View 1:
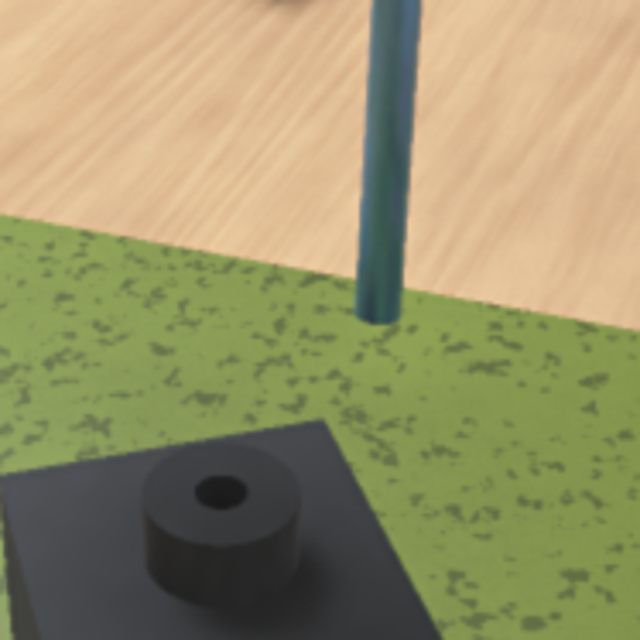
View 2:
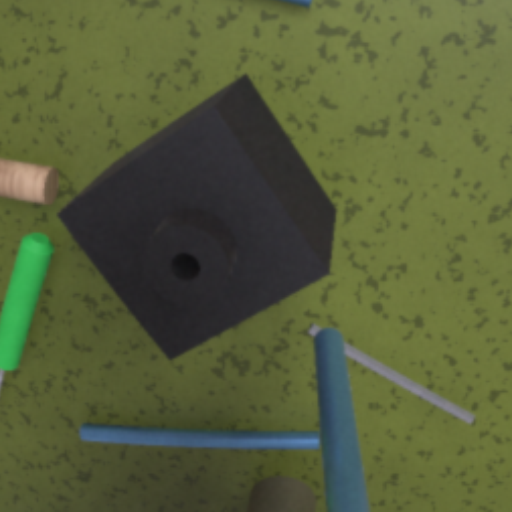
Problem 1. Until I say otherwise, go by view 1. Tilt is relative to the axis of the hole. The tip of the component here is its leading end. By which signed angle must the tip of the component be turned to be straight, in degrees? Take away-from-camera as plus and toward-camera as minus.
+6°

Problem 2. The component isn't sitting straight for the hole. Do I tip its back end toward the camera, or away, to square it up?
Toward

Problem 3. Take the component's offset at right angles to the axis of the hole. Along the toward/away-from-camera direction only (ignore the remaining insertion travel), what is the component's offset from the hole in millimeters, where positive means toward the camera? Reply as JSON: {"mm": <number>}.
{"mm": -24.0}

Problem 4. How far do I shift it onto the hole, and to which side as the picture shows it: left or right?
16.6 mm to the left

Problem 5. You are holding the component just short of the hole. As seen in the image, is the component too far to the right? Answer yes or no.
Yes
